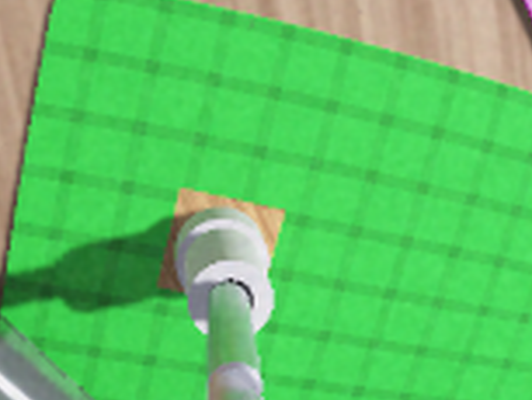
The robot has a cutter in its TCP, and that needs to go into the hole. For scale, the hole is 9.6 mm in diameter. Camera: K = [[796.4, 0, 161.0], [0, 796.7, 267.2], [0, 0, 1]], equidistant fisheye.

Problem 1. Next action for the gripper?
Swing the cutter's back end 2° right and 3° farther from the camera, pivoting on its leading end. Move the cutter 0.6 mm right and 1.1 mm farther from the camera. Then slide it straight in.
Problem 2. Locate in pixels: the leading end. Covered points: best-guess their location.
(227, 301)
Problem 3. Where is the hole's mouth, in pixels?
(230, 301)
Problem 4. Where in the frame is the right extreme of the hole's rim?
(253, 296)
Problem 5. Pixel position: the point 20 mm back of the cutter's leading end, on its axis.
(230, 339)
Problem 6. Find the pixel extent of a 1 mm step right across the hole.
4.9
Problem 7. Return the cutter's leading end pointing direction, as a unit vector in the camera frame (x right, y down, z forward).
[0.05, -0.29, 0.96]
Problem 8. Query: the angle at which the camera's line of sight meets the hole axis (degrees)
22
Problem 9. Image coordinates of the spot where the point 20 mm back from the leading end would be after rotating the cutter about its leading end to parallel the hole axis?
(235, 343)
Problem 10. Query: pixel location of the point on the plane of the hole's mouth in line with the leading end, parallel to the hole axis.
(226, 296)
